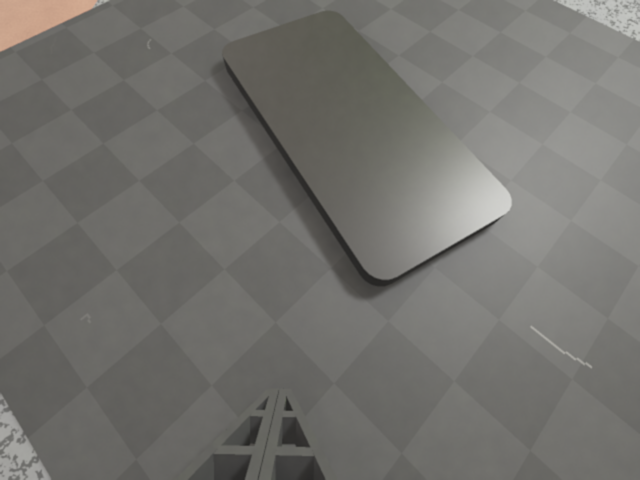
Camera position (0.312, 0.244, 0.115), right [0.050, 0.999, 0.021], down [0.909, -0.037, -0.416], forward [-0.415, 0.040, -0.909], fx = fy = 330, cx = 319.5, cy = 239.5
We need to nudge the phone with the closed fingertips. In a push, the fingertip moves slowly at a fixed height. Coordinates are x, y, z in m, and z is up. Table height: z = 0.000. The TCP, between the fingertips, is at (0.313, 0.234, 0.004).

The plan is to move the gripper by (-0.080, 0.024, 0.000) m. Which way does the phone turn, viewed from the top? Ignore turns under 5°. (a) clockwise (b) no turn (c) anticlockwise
c
